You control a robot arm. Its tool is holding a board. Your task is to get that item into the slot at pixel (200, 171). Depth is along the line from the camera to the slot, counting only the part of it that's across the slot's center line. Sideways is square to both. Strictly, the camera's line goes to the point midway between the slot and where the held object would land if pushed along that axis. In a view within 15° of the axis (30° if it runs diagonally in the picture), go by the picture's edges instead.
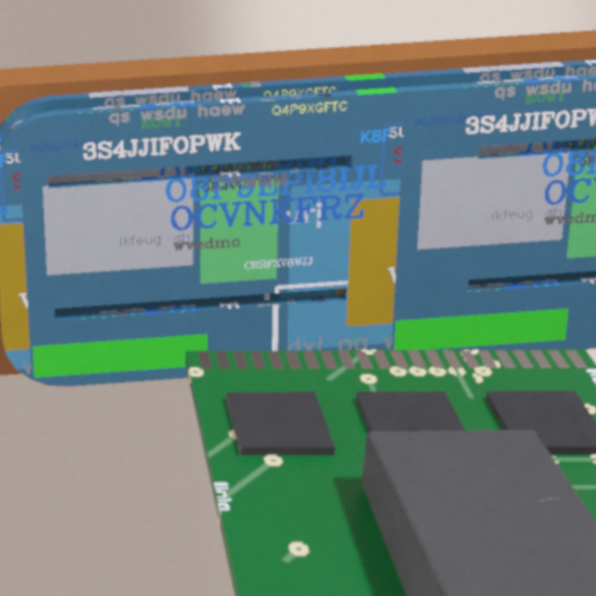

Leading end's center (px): [384, 355]
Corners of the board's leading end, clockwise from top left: [188, 349], [581, 348], [579, 360], [187, 361]
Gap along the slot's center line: 54.2 mm
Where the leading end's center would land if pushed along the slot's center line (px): [276, 161]
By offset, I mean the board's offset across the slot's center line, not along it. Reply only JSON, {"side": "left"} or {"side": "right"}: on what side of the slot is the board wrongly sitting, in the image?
{"side": "right"}
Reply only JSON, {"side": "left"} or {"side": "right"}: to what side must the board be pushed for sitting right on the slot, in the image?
{"side": "left"}
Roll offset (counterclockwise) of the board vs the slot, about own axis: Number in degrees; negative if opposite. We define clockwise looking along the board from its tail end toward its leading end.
-3
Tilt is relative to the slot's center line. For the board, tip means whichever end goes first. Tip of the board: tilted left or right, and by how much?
Right by 3°
